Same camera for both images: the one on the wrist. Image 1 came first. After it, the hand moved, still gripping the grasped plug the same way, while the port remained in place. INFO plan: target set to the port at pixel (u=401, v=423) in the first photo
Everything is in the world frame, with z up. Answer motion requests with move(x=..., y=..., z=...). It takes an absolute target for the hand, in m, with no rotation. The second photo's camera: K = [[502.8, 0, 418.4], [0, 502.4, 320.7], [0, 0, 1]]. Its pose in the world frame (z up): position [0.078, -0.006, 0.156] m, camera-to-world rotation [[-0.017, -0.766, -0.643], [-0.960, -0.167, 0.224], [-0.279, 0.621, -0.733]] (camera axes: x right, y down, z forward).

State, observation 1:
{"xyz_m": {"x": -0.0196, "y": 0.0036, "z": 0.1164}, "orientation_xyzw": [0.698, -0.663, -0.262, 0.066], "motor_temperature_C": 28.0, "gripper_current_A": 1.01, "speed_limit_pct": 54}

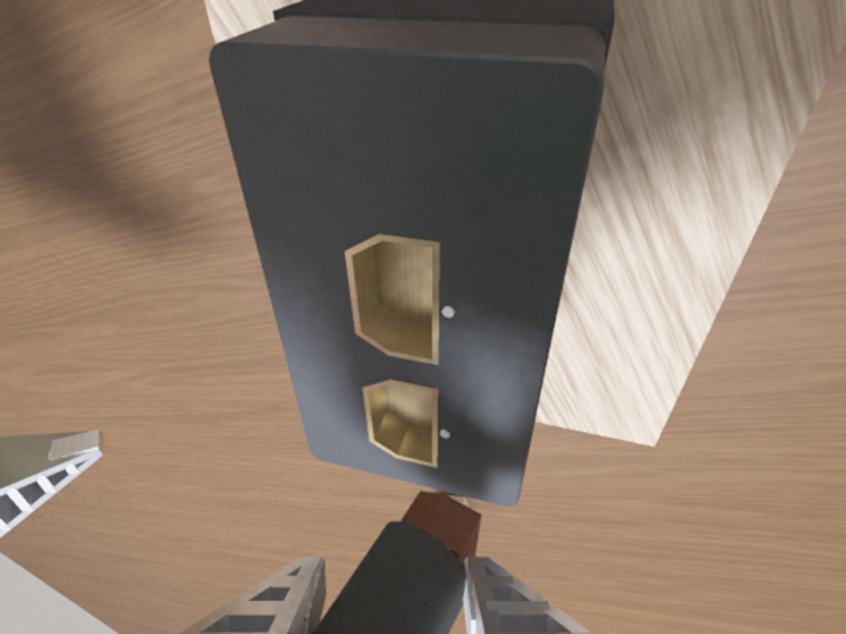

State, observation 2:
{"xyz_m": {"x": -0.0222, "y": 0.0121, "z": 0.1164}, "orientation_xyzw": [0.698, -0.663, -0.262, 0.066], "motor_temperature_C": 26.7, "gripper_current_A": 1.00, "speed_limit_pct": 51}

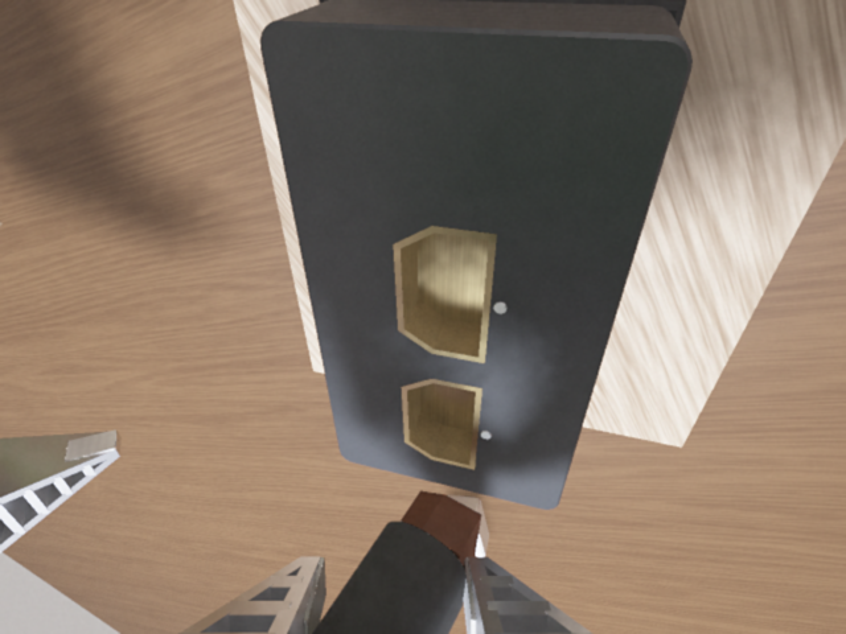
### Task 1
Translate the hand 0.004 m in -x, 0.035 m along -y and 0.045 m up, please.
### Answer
move(x=-0.0262, y=-0.0229, z=0.1614)

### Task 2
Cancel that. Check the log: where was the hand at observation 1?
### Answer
{"x": -0.0196, "y": 0.0036, "z": 0.1164}
